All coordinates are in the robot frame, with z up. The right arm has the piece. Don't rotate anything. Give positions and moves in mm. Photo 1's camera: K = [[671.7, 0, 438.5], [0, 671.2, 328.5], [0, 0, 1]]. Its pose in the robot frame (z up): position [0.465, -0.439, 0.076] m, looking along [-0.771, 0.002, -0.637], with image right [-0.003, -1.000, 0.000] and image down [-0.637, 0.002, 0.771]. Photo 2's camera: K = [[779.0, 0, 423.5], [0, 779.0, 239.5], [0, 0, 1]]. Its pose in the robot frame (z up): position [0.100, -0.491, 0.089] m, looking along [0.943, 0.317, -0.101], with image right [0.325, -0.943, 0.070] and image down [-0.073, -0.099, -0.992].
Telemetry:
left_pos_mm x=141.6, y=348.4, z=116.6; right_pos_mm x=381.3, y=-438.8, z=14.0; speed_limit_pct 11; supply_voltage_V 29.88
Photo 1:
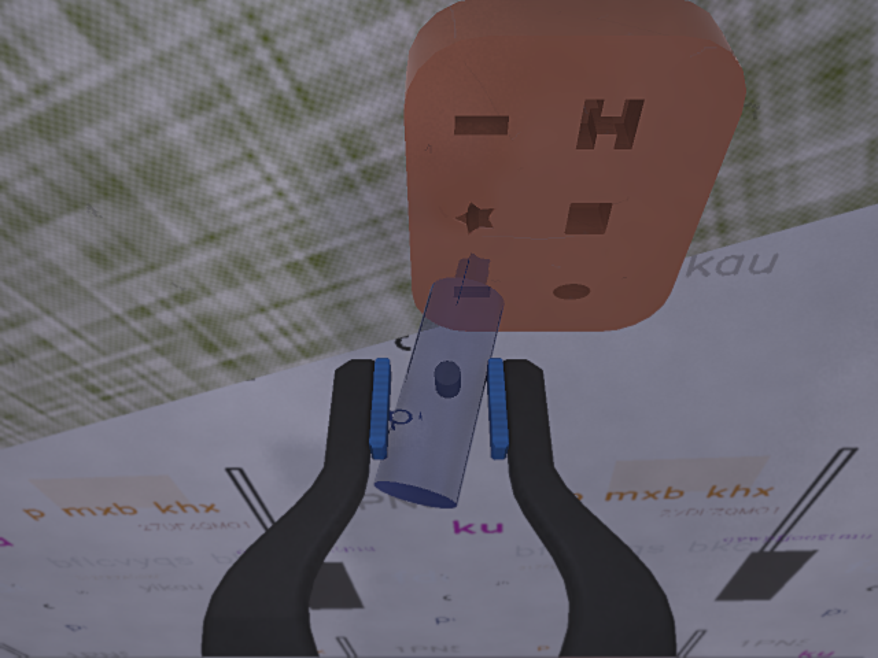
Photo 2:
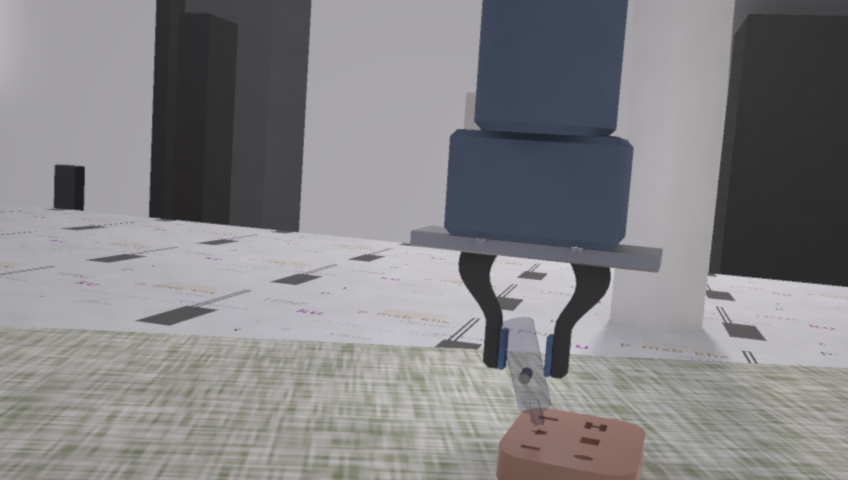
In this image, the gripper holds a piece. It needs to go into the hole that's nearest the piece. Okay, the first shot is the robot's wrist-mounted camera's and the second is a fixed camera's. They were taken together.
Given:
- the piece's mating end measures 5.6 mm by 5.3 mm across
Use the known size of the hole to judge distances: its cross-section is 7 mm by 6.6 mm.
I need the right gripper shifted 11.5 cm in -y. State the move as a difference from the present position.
x=0.0, y=-115.0, z=0.0
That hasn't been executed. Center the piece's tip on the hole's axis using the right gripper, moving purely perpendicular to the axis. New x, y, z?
x=386.4, y=-438.7, z=14.0
